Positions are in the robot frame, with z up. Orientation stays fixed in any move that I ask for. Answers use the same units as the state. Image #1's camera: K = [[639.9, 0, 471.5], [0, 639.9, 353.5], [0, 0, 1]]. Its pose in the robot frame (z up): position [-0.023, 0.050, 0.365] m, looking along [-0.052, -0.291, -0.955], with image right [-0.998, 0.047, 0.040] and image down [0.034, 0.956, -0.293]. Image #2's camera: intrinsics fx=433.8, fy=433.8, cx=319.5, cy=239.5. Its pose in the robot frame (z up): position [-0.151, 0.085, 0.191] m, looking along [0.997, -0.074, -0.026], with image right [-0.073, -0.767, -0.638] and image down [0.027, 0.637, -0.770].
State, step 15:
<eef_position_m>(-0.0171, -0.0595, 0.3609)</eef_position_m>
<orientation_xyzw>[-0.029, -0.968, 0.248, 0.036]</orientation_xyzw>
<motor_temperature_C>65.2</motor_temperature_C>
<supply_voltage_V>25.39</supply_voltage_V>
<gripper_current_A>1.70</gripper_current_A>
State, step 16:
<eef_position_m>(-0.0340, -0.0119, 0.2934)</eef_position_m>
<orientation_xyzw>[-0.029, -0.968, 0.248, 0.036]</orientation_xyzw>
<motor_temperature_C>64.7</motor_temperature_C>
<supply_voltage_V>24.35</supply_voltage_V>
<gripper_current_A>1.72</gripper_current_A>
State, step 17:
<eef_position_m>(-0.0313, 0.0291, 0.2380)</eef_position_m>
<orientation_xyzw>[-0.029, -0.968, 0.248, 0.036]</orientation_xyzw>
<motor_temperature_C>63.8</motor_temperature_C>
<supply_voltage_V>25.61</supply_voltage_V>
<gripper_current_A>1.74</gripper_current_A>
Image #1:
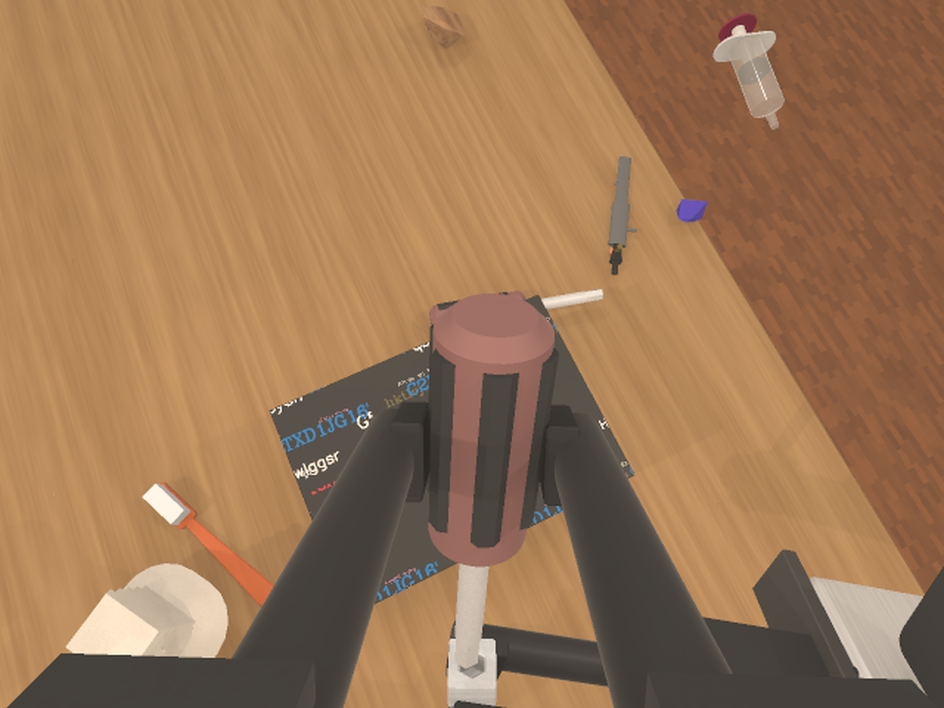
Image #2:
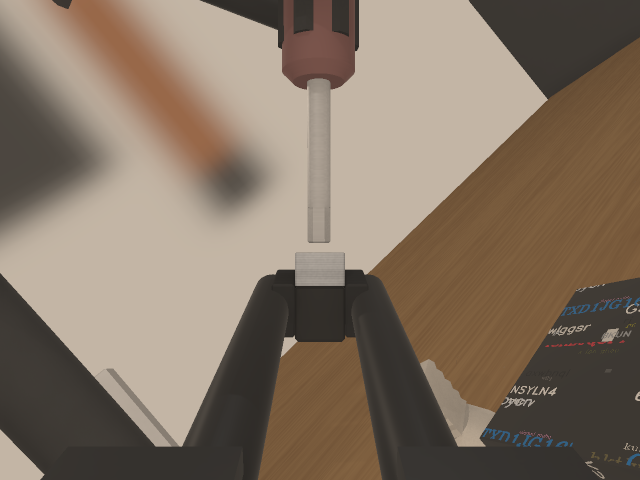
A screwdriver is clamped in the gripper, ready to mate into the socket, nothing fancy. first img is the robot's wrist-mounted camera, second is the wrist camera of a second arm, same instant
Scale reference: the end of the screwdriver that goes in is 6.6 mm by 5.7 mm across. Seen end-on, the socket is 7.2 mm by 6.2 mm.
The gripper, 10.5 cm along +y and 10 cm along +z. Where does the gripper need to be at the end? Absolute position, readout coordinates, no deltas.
(-0.0313, 0.1341, 0.3380)
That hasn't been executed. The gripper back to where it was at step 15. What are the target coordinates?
(-0.0171, -0.0595, 0.3609)
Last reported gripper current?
1.74 A
